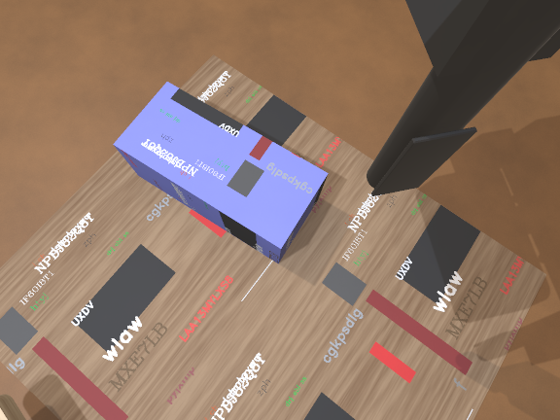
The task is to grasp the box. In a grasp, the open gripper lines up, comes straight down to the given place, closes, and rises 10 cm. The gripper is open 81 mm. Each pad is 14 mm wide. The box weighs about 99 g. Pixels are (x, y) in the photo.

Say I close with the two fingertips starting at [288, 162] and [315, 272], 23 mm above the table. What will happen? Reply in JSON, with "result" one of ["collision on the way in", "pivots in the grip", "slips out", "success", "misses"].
{"result": "slips out"}
